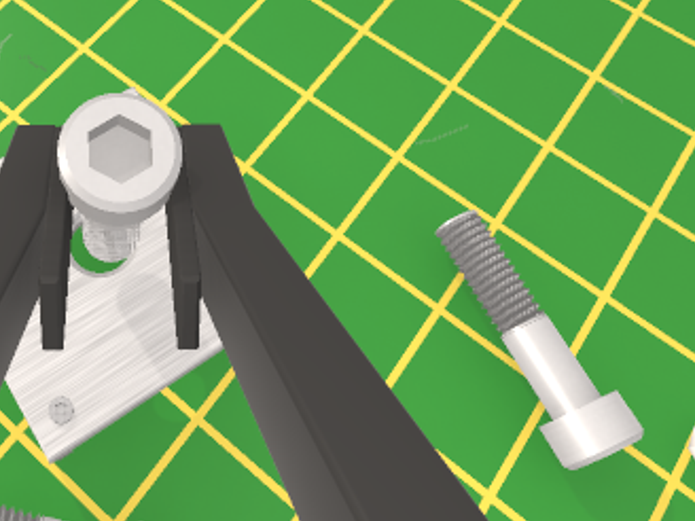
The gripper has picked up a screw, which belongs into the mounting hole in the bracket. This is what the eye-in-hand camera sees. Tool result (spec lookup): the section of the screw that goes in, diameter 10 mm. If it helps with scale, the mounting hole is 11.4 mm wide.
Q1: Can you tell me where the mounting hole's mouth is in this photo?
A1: (100, 240)
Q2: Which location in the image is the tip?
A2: (110, 234)
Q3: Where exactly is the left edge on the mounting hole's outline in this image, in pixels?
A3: (69, 241)
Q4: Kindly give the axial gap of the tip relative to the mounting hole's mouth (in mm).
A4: 9.2 mm
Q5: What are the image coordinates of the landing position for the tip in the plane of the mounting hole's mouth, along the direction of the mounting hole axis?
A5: (111, 253)
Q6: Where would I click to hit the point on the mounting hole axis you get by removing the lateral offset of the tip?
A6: (99, 221)
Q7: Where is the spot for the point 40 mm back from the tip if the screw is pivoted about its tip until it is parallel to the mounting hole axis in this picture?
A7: (107, 124)
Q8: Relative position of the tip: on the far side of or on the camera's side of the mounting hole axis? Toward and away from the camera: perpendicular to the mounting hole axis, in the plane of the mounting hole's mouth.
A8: camera's side
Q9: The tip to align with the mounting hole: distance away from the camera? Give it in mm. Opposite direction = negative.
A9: 2.5
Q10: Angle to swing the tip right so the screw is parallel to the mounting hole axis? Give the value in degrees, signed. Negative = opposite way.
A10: 2
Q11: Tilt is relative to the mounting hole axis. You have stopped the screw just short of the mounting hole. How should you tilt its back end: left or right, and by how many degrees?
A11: Left, 2°
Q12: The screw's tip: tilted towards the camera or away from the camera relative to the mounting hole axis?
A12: away
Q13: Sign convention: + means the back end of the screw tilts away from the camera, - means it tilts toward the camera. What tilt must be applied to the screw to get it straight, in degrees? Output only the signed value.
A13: +9
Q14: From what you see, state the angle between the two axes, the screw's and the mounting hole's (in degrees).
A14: 9°
